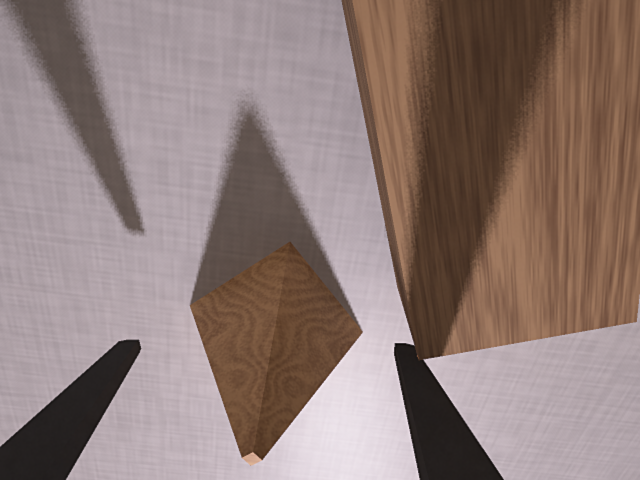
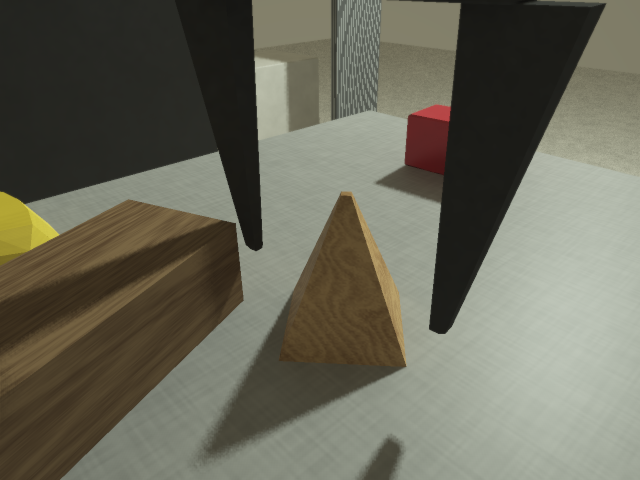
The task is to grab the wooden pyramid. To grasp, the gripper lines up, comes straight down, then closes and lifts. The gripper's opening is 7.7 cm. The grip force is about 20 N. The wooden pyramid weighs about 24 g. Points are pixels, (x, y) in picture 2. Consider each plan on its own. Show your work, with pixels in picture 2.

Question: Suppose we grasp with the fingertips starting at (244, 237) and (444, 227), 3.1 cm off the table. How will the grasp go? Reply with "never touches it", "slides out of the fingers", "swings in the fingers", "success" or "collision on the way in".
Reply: Way in: a finger hits the block at (232, 226).
Answer: collision on the way in

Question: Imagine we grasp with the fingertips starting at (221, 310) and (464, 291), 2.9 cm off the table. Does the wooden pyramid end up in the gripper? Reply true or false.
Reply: Way in: clear.
Between the pads: nothing. They close 1.0 cm to the side of it.
Answer: false

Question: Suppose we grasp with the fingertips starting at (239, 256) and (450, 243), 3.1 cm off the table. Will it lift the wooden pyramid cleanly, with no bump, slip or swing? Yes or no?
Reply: Way in: clear.
The fingers overlap it by 2.4 cm from their tips.
Width at the pads: 2.1 cm
Once gripped, the pads press on it about 25° from head-on.
Weight: about 24 g
Center of mass: (344, 292), 0.3 cm horizontally from the middle of where it's gripped
The pads can hold that.
Answer: Yes

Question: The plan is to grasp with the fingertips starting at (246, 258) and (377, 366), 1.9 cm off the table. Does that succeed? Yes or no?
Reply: Way in: clear.
The fingers overlap it by 0.6 cm from their tips.
They meet a corner or a slope.
That's too steep for friction to hold.
Answer: No

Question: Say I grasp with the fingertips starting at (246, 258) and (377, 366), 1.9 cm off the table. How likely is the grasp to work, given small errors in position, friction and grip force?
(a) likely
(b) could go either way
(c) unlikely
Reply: Way in: clear.
The fingers overlap it by 0.7 cm from their tips.
They meet a corner or a slope.
That's too steep for friction to hold.
Answer: c
